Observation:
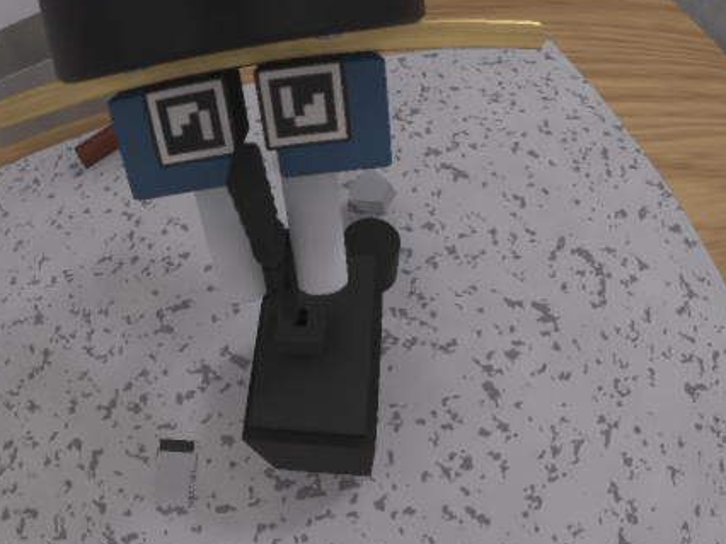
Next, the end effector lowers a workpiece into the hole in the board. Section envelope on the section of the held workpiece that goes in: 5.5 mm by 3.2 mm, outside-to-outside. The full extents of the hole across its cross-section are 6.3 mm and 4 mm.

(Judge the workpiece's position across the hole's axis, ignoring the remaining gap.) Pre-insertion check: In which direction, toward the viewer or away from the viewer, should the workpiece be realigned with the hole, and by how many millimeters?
Away from the viewer, 1.7 mm
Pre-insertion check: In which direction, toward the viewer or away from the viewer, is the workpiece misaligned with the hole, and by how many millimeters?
Toward the viewer, 1.7 mm
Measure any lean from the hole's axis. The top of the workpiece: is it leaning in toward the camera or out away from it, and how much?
In toward the camera, 5 degrees
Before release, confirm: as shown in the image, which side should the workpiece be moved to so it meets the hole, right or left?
Right
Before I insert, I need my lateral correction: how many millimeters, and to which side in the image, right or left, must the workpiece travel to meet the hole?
1.9 mm, right
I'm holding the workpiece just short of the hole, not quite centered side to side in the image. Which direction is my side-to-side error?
Leftward.
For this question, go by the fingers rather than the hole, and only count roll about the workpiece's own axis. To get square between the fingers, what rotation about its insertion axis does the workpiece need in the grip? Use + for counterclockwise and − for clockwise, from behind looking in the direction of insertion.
10°
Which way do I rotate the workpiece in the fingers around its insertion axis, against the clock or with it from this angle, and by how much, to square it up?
Against the clock, 10°
